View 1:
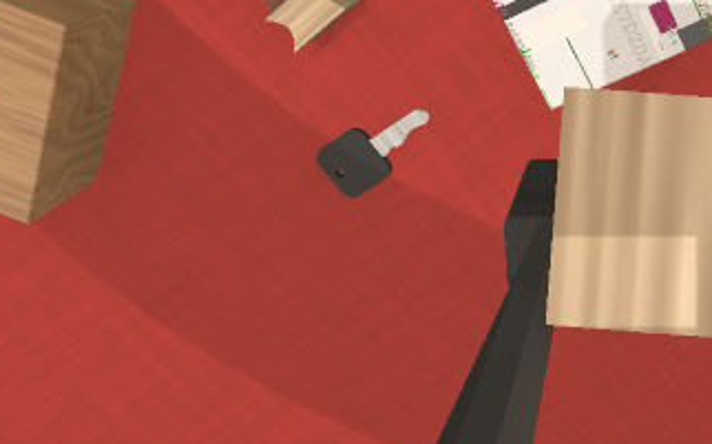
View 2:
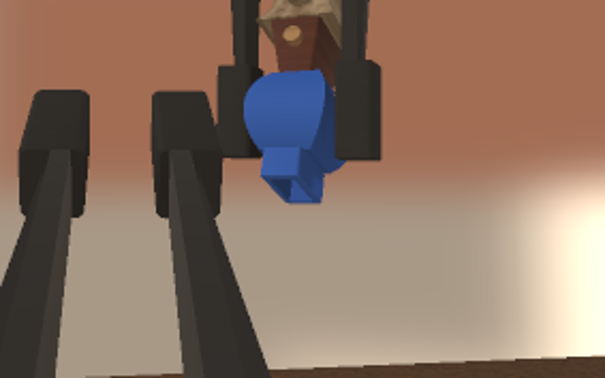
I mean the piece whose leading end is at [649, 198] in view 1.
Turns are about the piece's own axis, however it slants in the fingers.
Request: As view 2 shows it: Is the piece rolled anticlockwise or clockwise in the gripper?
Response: Anticlockwise
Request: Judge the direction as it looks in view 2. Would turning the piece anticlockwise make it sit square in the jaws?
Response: No
